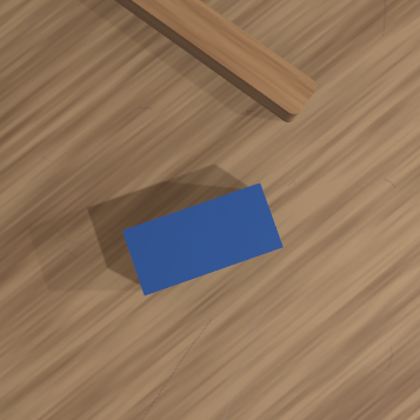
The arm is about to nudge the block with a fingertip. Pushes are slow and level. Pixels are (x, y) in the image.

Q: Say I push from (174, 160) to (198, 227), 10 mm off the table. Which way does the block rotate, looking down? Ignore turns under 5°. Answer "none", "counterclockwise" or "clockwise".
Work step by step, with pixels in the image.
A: In the image, it goes mostly down.
The center of mass is at (202, 239).
The push's line passes through the center of mass.
Pushing down, through the center of mass, slides it with almost no turn.
Answer: none
